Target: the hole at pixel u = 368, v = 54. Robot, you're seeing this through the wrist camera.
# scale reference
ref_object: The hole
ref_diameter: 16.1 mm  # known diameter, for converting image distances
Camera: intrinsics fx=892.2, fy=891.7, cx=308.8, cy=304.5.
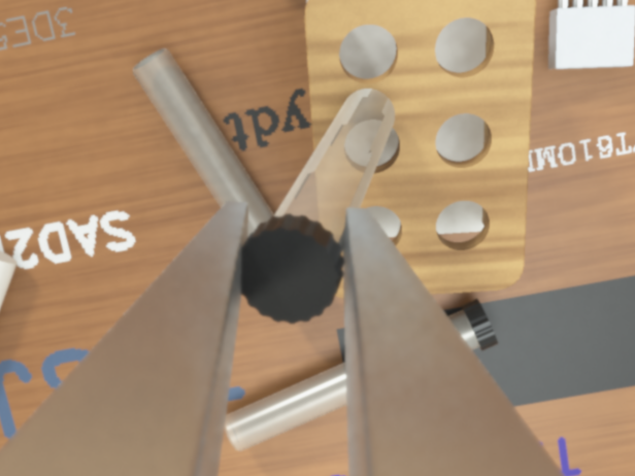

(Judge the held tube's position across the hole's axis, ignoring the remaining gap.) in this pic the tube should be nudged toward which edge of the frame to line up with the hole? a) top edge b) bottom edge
a
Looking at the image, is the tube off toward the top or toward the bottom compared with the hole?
It's off toward the bottom of the image.
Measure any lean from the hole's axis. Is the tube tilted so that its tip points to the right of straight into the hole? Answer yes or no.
yes
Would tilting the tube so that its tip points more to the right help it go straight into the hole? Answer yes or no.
no
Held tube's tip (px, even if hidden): [368, 114]
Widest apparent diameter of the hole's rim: 60 px
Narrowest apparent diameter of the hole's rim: 58 px
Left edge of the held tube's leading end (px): [345, 113]
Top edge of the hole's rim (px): [369, 24]
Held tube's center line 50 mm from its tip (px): [339, 172]
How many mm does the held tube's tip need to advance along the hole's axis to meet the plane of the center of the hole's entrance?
Can't tell exactly when looking along the axis: roughly 0 to 11 mm. A look from the side would help.
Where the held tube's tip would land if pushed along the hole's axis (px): [368, 111]
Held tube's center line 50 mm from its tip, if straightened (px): [380, 173]
